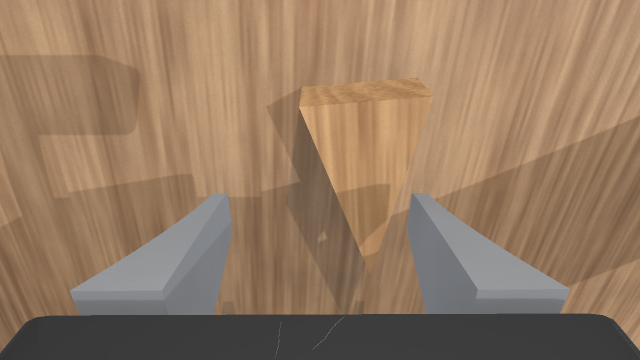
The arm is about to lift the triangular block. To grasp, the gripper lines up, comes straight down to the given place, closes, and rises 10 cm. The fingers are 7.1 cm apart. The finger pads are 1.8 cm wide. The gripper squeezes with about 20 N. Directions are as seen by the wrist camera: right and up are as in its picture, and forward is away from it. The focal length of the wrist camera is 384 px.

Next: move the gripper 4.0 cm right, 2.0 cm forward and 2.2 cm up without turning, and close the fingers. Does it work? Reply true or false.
false

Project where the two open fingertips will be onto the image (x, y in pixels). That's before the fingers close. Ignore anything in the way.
(330, 159) and (489, 158)

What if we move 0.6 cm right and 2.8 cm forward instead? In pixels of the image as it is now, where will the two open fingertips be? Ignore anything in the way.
(257, 207) and (408, 206)
